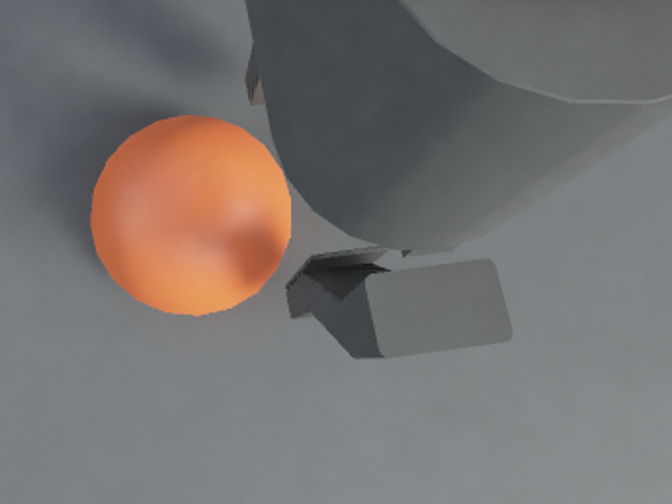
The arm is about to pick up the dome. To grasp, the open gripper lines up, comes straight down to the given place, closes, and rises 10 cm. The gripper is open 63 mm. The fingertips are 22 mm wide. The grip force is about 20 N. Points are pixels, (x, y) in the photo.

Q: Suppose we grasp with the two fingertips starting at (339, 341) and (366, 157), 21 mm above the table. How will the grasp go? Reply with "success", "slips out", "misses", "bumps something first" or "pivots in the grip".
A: misses
